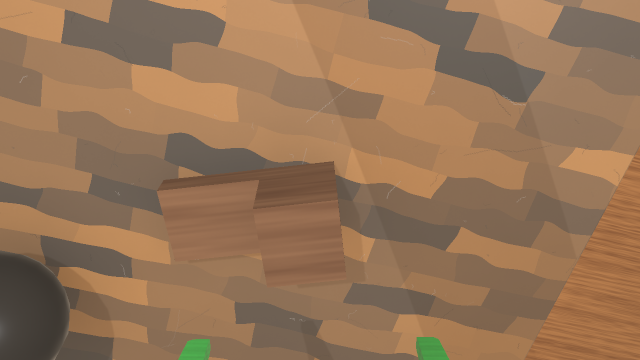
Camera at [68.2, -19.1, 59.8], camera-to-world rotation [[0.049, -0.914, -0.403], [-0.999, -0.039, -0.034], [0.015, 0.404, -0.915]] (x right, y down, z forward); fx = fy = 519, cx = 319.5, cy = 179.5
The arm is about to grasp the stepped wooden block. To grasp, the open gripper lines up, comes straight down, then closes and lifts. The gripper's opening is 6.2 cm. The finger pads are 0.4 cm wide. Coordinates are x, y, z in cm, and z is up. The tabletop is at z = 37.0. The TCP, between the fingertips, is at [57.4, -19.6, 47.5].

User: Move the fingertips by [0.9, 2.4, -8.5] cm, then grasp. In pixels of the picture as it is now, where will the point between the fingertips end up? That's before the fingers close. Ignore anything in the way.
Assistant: [260, 193]

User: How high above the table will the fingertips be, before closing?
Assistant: 2.0 cm

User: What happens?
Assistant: A finger hits the stepped wooden block on the way in.

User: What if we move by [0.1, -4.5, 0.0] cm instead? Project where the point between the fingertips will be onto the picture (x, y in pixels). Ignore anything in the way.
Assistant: [463, 344]

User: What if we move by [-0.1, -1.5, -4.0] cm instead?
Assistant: [353, 271]

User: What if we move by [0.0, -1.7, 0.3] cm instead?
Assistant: [371, 350]

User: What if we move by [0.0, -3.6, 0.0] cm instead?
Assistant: [433, 346]

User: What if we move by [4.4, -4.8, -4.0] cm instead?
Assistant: [459, 163]
